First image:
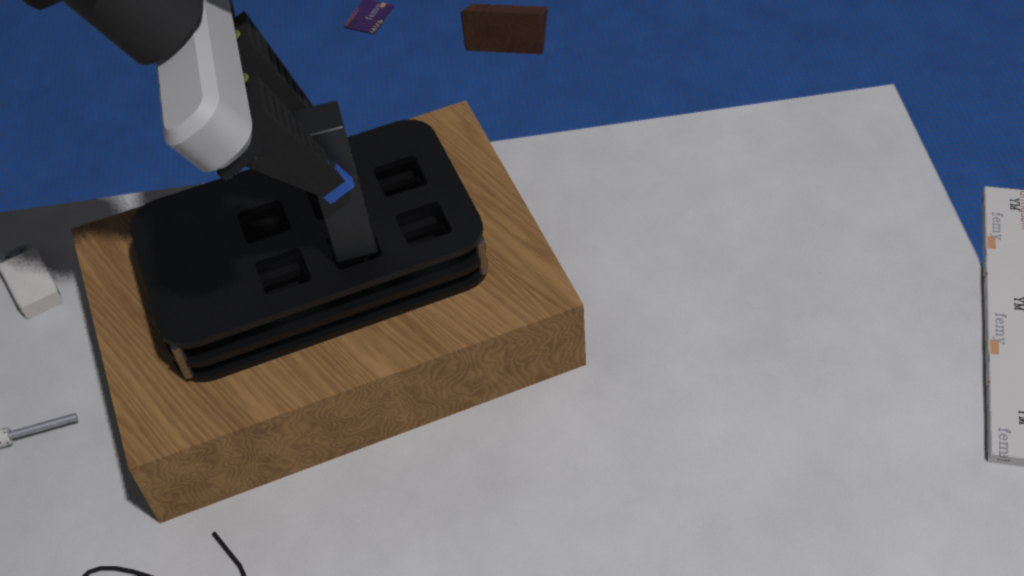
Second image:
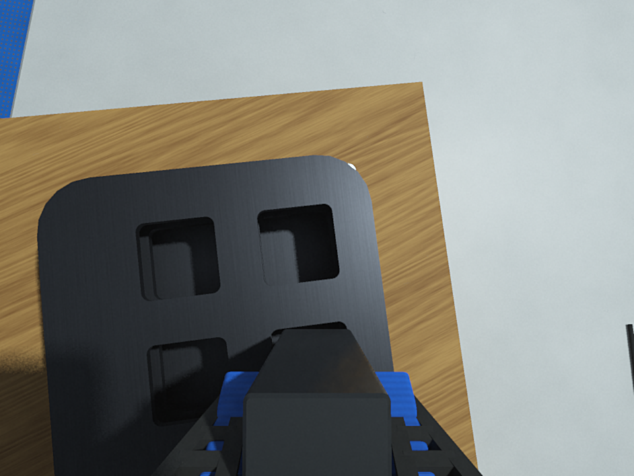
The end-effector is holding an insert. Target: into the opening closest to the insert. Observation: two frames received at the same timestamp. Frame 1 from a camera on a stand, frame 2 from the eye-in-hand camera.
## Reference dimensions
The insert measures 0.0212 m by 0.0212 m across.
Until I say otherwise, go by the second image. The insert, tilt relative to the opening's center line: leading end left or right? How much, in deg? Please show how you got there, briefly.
Leading end at (317, 364)
50 mm back along its center line: (317, 409)
If it were straight, that would be at (336, 403)
The difference has a component of 19.3 px left
At about 4.89 px/mm, that's 19.3 / 4.89 = 3.9 mm
Its rear end leans asin(3.9 / 50) = 4° that way, so its leading end points right
Final answer: Right, 4 degrees
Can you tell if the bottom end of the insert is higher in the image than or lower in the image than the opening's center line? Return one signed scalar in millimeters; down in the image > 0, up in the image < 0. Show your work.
Leading end at (317, 364), opening at (312, 364)
Gap along the axis ≈ 3.4 mm
Pushed straight in, it lands at (316, 362)
Its miss has a component of 1.7 px up in the image
Scale that way ≈ 3.29 px/mm
Offset = 1.7 / 3.29 = 0.5 mm
Final answer: -0.5
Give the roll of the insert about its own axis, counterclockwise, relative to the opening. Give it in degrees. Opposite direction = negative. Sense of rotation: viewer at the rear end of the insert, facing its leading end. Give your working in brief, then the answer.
Across its leading end, its midline runs from (284, 364) to (349, 364)
Matched to the opening, that would run from (284, 368) to (349, 360)
So it's rolled about 7° clockwise
Final answer: -7
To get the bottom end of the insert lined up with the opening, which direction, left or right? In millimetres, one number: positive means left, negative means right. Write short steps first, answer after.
Leading end at (317, 364), opening at (312, 364)
Gap along the axis ≈ 3.4 mm
Pushed straight in, it lands at (316, 362)
Its miss has a component of 3.4 px right
Scale that way ≈ 3.21 px/mm
Offset = 3.4 / 3.21 = 1.1 mm
Final answer: +1.1
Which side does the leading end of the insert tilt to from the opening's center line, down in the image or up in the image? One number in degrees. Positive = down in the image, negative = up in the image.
-1
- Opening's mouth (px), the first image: (354, 247)
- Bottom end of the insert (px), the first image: (354, 243)
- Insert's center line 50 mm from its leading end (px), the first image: (332, 169)
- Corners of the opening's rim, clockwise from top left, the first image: (324, 238), (369, 223), (383, 255), (338, 271)
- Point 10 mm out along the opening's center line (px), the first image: (350, 233)
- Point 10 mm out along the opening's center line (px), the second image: (315, 369)
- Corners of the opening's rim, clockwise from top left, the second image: (269, 330), (346, 320), (355, 398), (278, 409)
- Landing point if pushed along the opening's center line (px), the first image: (355, 248)
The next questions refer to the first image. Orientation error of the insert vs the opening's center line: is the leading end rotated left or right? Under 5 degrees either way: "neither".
neither
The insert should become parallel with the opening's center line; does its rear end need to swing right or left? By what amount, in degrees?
Right, 1 degree
